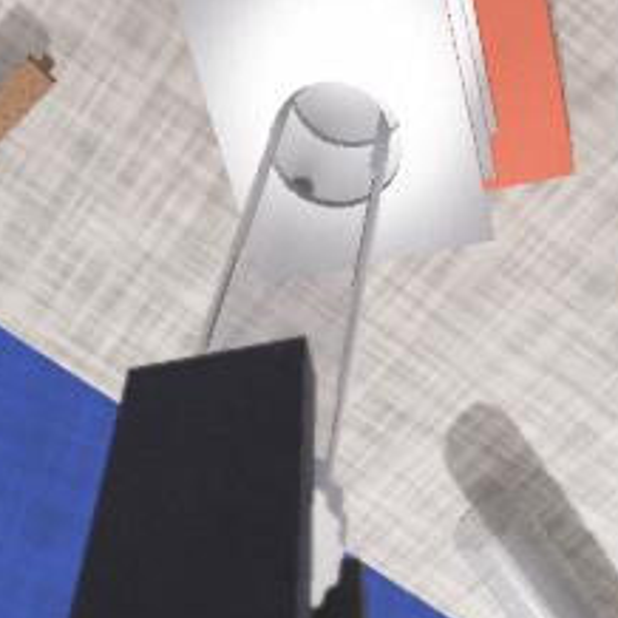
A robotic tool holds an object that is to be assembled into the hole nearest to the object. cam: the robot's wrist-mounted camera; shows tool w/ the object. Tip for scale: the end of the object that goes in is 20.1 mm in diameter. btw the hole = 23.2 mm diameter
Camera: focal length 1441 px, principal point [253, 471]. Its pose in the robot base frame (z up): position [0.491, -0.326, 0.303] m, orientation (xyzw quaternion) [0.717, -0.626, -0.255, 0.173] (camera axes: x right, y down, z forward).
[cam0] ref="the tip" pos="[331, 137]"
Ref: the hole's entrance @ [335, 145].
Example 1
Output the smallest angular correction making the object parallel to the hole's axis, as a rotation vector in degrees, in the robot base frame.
[0, 0, 0]

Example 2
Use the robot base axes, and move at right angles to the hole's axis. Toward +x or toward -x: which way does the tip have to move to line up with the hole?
-x

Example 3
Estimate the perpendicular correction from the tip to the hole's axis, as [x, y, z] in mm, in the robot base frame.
[-1.4, -0.9, 0.0]

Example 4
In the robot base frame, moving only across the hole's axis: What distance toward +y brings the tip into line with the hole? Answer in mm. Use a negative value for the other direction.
-0.9

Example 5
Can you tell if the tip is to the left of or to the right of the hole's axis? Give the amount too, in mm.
Left, 1.0 mm

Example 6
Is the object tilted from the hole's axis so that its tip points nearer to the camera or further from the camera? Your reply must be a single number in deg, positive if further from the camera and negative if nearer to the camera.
0

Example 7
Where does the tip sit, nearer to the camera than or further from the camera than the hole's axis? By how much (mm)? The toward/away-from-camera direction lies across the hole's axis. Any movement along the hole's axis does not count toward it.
Nearer, 1.3 mm

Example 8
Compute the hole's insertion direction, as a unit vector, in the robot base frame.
[0.00, 0.00, -1.00]
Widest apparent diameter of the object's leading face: 107 px
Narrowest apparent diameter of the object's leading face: 100 px
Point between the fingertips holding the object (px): [254, 480]
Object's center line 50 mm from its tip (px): [295, 274]
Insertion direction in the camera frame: [0.15, -0.57, 0.81]
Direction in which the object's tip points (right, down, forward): [0.14, -0.57, 0.81]
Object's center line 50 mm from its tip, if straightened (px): [294, 271]
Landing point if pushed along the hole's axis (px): [331, 136]
